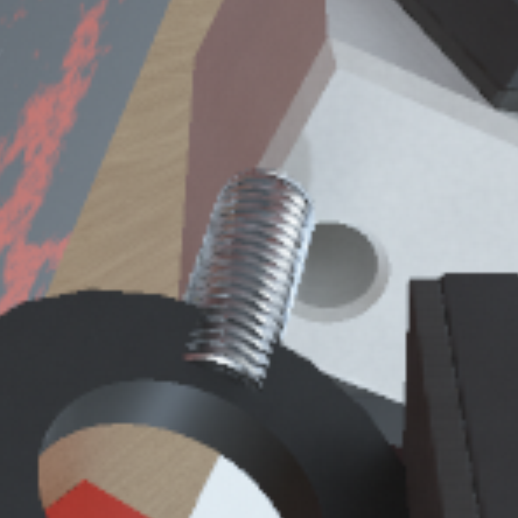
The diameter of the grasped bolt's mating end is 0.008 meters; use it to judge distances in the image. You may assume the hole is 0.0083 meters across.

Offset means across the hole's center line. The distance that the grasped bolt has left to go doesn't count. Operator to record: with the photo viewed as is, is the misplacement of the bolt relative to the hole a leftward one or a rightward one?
Leftward

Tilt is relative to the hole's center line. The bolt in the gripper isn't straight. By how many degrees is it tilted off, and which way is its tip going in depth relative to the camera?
7°, tip toward the camera

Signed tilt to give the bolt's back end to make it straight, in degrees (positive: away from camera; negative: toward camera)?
-7°

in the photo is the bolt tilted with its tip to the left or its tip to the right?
right

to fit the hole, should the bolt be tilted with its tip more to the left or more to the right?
left

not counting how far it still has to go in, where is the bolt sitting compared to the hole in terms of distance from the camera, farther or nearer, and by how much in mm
nearer, 6.9 mm
